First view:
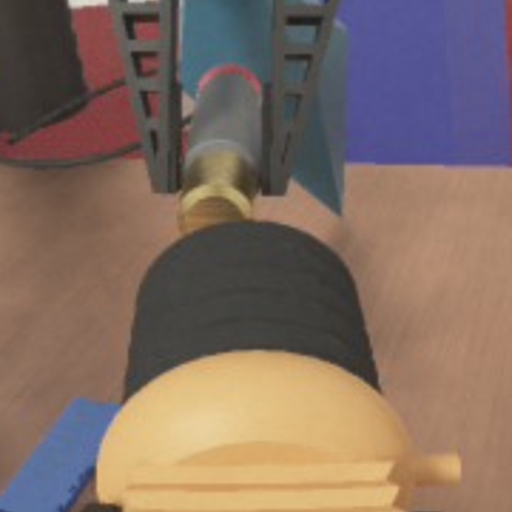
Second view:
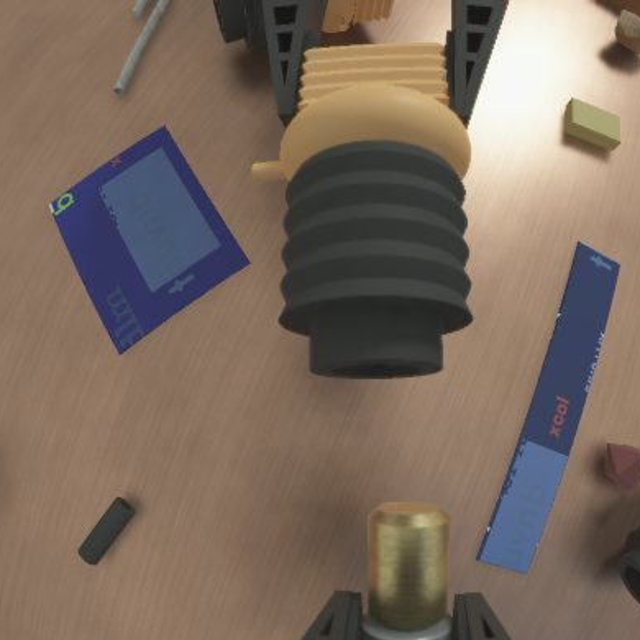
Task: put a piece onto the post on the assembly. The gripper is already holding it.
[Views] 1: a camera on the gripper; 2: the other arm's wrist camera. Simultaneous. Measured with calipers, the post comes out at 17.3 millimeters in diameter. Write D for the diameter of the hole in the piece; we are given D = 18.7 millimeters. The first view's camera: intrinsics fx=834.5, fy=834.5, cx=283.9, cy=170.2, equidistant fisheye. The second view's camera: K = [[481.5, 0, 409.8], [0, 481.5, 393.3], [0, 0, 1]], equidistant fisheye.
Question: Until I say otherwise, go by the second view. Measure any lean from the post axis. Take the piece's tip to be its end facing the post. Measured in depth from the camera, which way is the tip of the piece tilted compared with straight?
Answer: Toward the camera
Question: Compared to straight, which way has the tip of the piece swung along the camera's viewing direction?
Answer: Toward the camera
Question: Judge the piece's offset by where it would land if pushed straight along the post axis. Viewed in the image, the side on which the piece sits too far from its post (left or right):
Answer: Left
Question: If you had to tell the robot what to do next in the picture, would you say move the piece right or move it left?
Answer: I'd say move it right.
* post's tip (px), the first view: (215, 223)
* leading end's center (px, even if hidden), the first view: (246, 286)
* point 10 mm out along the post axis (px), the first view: (212, 243)
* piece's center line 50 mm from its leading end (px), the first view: (255, 479)
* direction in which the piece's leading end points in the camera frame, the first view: [-0.06, -0.43, 0.90]
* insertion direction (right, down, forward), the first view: [-0.03, -0.37, 0.93]
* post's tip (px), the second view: (409, 507)
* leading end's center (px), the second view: (376, 371)
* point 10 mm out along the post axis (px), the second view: (410, 460)
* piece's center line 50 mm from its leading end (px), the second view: (375, 160)
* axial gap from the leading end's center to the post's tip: 28 mm
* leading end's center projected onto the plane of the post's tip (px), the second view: (374, 507)
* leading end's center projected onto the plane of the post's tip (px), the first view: (247, 223)
